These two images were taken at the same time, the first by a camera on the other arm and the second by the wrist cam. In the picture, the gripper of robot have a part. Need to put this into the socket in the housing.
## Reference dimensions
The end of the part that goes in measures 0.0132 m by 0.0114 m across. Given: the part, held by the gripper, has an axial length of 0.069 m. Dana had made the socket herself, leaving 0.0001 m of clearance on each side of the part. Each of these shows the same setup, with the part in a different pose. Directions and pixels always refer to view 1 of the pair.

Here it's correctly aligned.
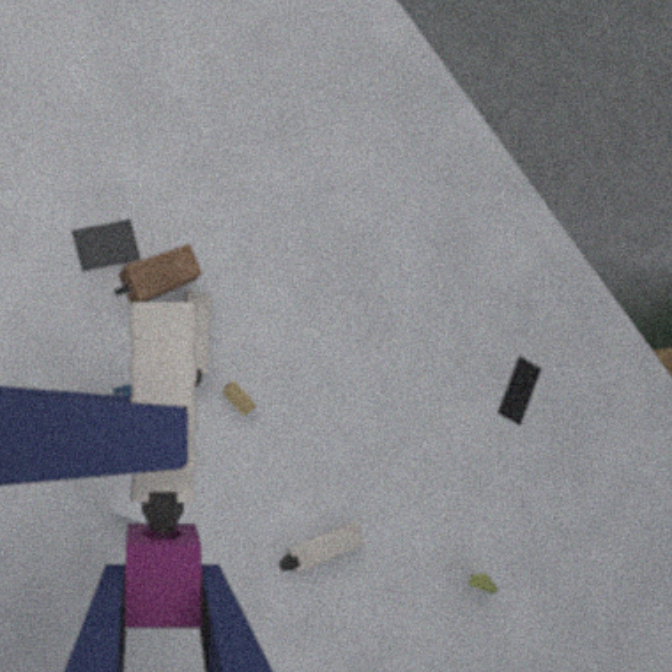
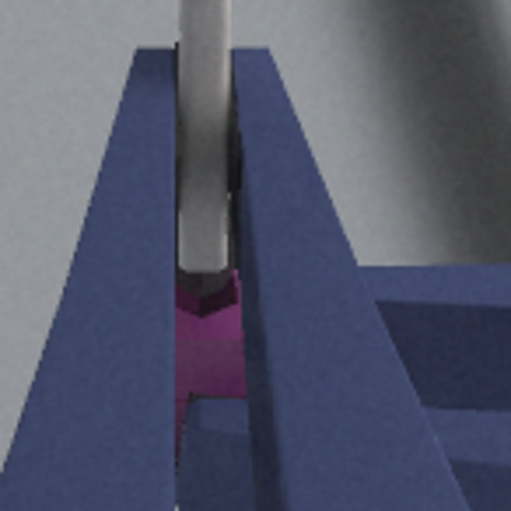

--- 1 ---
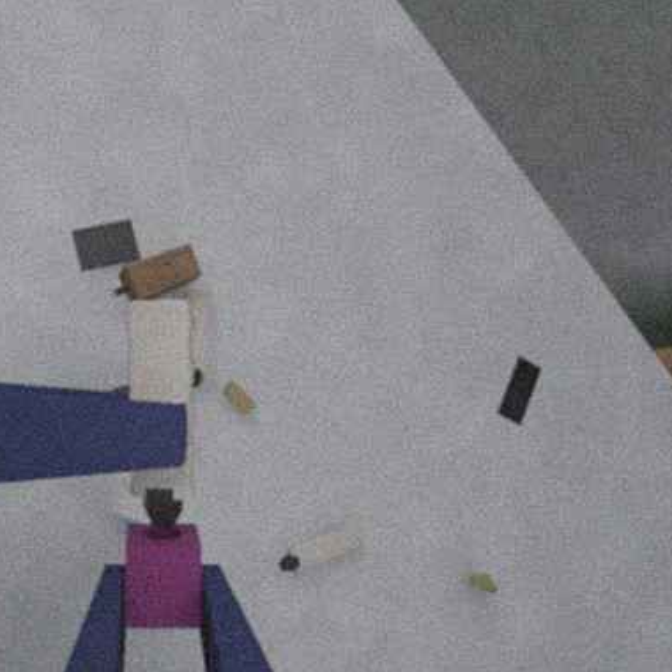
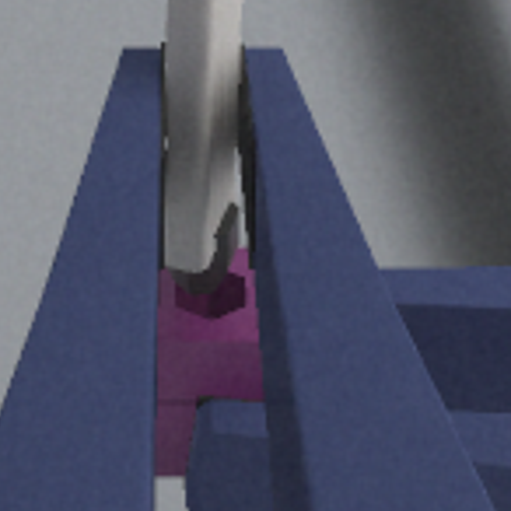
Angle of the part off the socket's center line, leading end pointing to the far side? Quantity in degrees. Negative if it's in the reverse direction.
1

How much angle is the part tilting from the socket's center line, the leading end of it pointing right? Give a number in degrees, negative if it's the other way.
1

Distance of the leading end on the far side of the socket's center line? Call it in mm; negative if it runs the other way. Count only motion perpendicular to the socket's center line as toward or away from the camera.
2.0
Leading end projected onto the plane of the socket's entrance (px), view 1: (162, 531)

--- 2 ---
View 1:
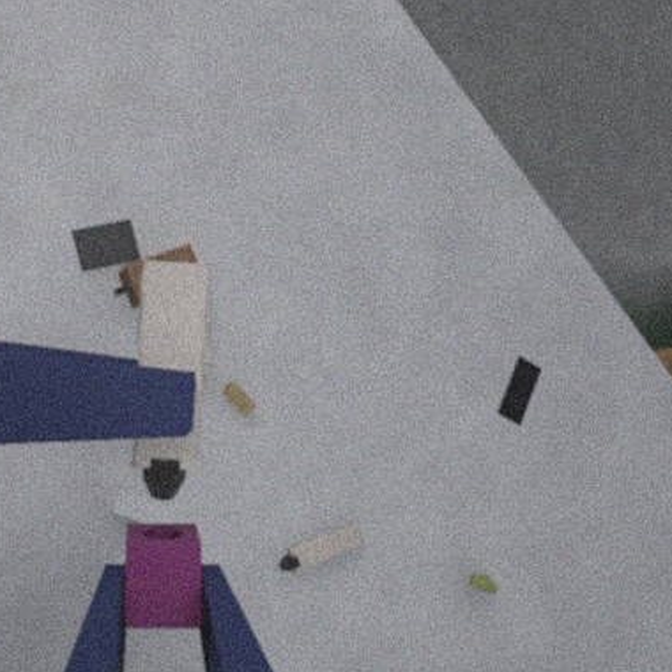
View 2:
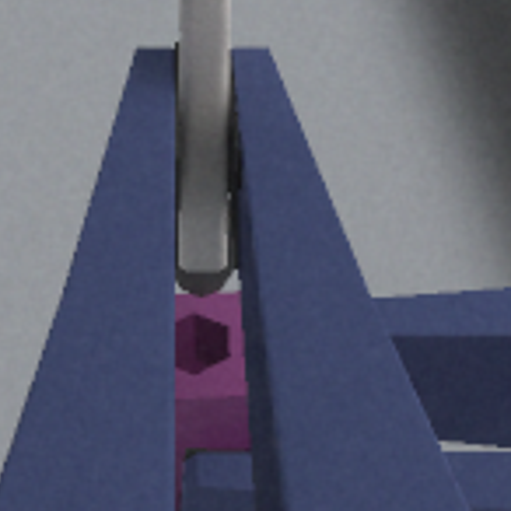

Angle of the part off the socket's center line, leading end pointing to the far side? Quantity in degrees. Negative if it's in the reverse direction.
3

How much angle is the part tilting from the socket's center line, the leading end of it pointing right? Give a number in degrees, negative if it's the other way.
-3

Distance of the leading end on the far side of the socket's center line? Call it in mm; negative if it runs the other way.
-1.8
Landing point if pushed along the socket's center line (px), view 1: (162, 535)

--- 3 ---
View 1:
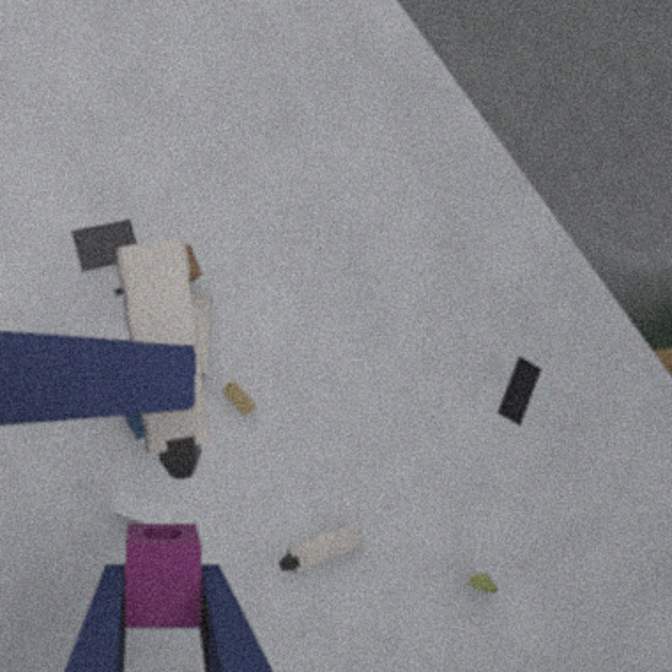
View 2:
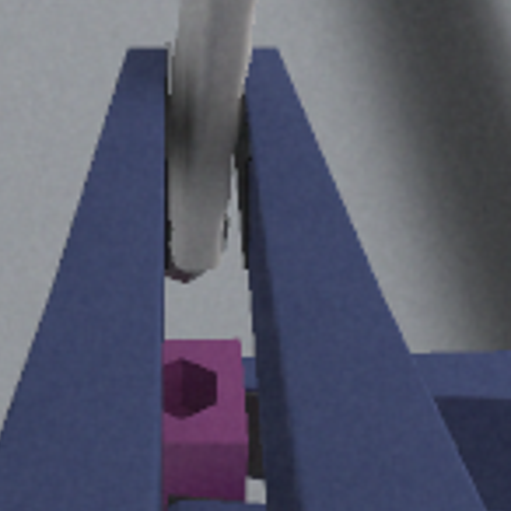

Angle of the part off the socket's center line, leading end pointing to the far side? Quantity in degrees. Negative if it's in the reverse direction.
6

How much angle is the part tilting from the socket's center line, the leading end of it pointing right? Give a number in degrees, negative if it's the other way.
8
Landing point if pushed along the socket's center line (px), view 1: (182, 533)

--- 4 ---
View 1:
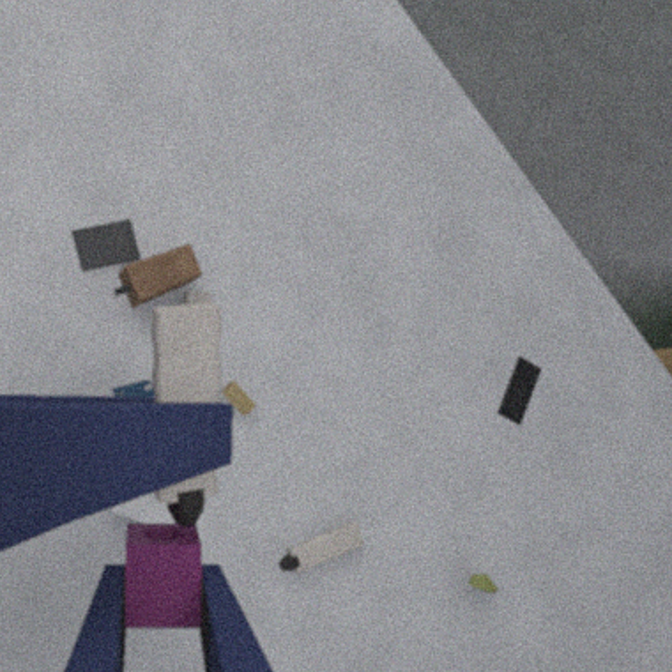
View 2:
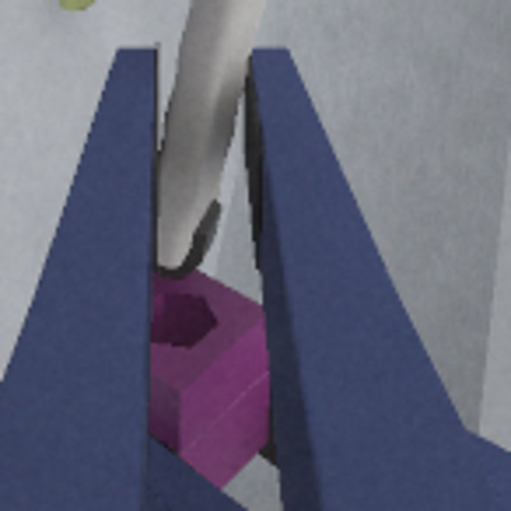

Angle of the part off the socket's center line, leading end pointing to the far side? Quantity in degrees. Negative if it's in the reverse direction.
13

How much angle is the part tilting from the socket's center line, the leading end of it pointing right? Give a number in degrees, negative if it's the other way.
1

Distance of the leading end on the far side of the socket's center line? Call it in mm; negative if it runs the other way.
8.4
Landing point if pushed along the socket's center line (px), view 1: (186, 525)

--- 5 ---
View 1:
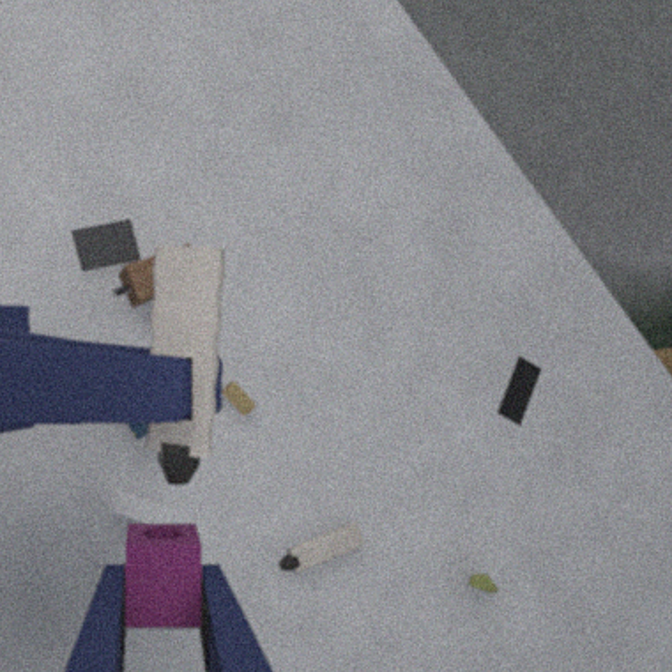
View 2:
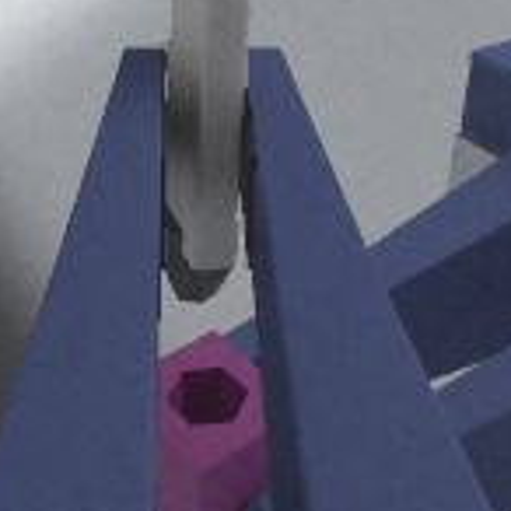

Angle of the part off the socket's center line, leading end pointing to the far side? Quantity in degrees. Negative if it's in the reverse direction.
6

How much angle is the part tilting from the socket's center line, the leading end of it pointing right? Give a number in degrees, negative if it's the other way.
-3

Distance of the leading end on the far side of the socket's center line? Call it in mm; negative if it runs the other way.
-0.3
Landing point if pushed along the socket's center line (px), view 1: (176, 534)
